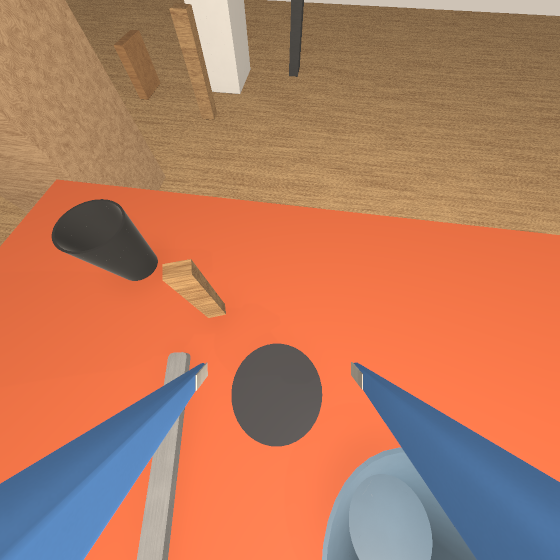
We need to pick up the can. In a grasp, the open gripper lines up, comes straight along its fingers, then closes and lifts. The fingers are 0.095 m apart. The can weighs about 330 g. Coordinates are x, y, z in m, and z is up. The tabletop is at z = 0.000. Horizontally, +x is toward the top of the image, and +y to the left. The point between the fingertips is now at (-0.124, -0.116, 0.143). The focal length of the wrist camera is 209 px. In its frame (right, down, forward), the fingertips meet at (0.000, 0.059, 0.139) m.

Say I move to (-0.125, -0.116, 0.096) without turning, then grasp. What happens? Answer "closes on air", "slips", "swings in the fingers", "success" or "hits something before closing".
success

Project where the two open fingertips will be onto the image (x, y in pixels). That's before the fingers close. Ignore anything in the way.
(224, 371) and (334, 370)
